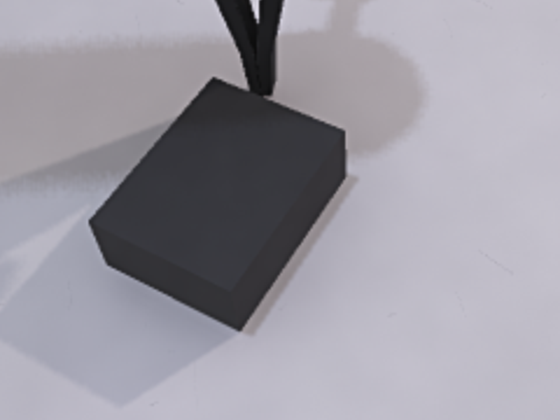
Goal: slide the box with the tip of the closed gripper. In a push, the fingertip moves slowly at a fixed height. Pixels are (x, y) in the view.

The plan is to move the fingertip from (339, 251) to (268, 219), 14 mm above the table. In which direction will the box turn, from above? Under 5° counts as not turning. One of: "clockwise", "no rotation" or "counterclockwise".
no rotation
